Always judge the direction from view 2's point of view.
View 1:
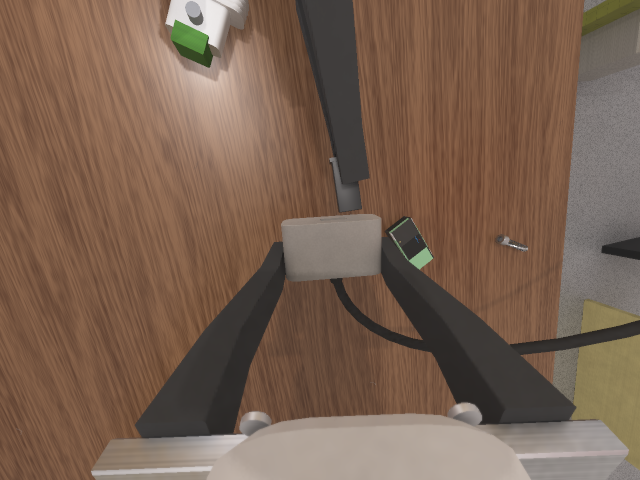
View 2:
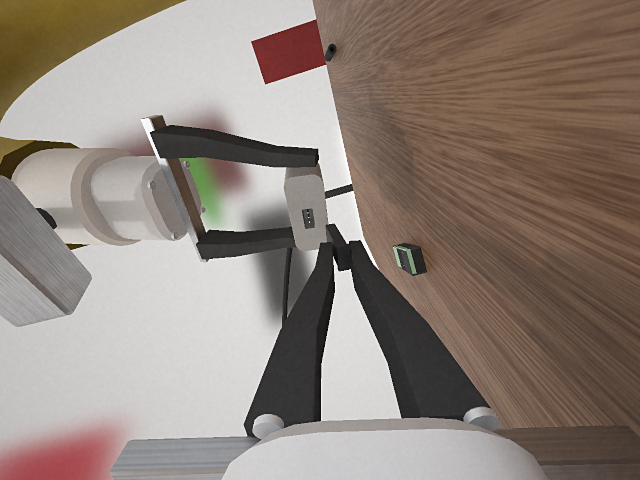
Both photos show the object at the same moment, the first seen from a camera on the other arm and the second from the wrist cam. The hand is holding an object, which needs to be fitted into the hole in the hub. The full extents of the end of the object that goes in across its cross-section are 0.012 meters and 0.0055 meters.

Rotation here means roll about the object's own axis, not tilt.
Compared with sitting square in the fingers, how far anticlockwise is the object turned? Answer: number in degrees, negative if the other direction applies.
1
